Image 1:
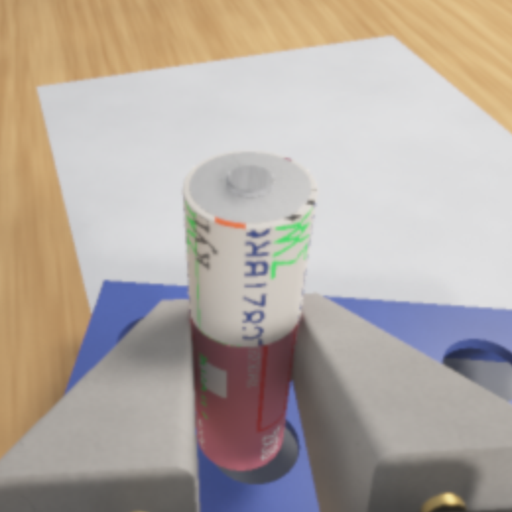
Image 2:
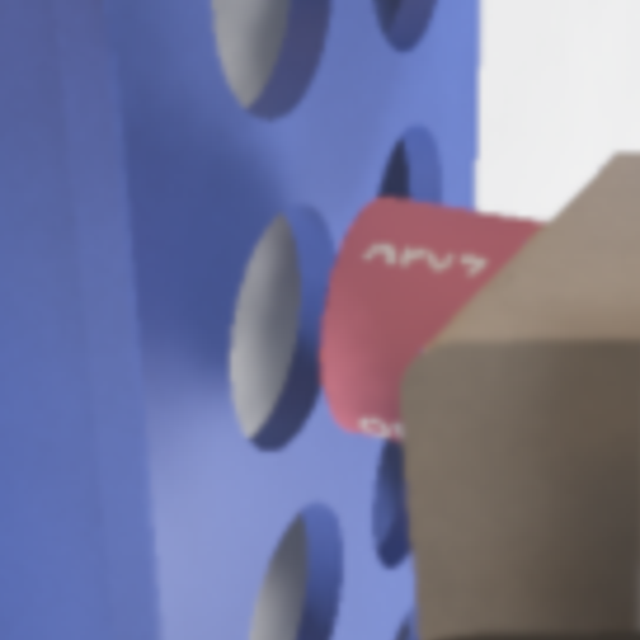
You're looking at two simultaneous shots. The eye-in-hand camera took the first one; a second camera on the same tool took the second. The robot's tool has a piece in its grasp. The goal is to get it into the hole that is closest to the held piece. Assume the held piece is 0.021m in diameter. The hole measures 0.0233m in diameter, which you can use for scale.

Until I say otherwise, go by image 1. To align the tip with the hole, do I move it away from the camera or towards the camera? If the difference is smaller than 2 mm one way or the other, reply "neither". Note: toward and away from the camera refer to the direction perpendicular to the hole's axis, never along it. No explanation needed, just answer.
away
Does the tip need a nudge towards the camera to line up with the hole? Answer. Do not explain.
no
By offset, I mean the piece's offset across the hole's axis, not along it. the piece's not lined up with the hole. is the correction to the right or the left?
to the right
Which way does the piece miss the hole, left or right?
left
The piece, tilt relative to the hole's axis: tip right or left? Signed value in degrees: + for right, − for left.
0.0
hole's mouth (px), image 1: (254, 443)
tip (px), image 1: (239, 433)
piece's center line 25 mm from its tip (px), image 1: (242, 368)
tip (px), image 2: (366, 314)
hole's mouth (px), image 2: (289, 328)
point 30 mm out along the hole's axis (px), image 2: (604, 376)
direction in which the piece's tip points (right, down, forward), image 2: [-0.98, -0.15, 0.16]
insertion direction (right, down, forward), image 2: [-0.98, -0.15, 0.16]
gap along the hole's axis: 9 mm
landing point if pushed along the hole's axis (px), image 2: (275, 300)
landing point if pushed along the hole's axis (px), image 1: (239, 451)
